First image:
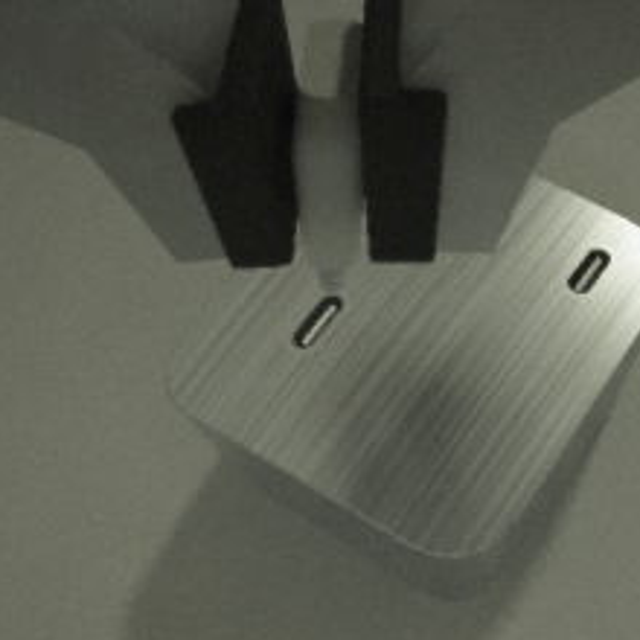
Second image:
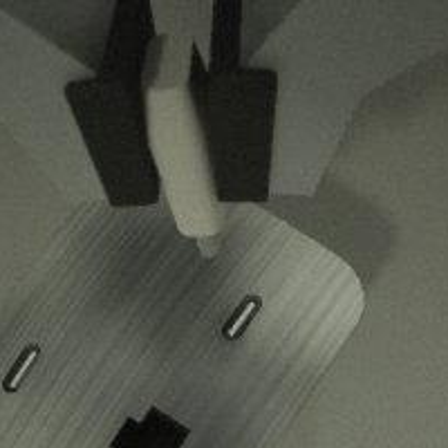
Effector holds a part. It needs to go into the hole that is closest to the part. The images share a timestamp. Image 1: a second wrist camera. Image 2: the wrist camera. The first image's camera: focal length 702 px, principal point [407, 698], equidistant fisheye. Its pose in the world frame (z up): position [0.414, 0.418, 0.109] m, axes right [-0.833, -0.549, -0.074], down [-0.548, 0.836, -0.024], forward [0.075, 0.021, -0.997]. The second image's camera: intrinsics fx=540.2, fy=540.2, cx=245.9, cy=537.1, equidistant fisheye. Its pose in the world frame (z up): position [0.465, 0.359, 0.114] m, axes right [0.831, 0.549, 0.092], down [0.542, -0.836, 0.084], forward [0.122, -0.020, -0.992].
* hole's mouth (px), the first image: [317, 321]
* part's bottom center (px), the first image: [333, 258]
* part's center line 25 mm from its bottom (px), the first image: [332, 88]
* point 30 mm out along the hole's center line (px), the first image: [258, 164]
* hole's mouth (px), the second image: [242, 317]
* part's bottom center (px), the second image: [210, 231]
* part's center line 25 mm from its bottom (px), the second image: [174, 87]
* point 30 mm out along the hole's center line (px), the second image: [266, 231]
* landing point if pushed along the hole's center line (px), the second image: [207, 287]
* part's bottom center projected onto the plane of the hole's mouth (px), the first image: [360, 351]

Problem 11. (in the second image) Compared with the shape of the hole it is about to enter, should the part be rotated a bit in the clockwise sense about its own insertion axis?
Yes

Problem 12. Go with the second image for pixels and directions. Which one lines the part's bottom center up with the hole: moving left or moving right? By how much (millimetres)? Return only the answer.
right, 6.2 mm

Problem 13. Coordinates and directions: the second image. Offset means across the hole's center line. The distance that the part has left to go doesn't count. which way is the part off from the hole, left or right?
left

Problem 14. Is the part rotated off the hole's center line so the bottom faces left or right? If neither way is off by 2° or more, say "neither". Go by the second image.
right

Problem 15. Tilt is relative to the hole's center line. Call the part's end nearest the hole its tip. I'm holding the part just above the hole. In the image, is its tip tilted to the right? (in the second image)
Yes

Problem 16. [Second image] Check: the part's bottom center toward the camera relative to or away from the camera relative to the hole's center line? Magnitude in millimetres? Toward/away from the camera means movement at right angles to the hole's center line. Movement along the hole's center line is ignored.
away, 4.3 mm

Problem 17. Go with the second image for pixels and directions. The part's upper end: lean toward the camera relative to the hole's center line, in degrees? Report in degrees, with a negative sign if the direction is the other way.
-4.7

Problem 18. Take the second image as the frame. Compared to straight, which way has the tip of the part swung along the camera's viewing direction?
Toward the camera

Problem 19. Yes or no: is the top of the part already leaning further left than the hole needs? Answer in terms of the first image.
no

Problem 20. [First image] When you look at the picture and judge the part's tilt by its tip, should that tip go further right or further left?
The tip should go further right.
